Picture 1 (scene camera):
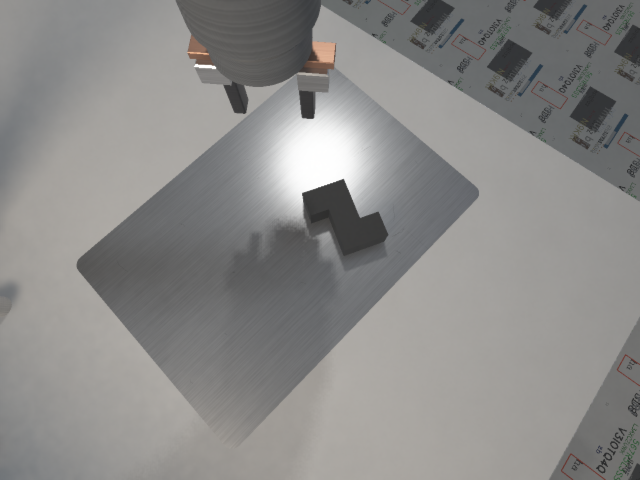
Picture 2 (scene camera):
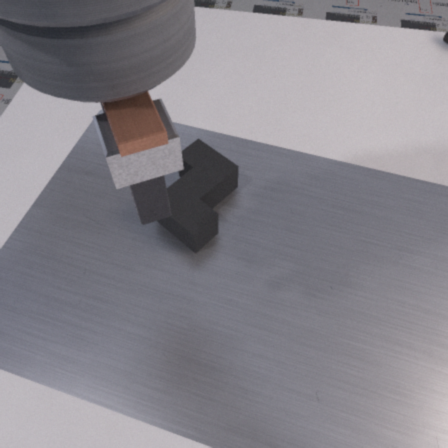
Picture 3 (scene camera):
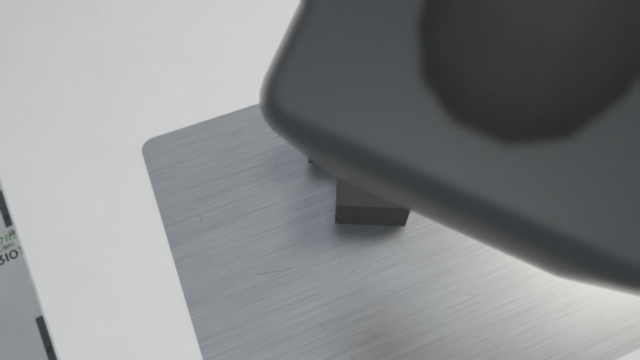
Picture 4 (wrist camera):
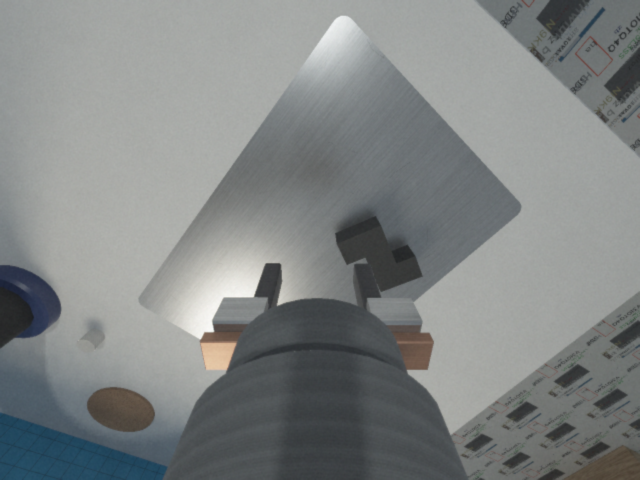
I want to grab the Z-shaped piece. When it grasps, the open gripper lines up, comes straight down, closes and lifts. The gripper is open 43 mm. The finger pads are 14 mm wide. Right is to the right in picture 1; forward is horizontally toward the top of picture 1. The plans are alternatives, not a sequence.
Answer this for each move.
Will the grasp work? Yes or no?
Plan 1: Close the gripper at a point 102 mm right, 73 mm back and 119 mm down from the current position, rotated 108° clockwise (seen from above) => No
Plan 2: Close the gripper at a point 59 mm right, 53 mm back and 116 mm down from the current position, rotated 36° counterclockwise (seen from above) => Yes
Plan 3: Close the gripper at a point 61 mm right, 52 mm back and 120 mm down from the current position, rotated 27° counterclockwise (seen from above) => Yes
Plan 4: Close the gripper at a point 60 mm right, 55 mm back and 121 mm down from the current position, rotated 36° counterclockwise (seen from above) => Yes
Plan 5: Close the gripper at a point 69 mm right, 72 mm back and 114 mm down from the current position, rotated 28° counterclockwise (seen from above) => No
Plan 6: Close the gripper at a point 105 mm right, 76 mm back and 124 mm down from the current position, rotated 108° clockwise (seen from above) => No
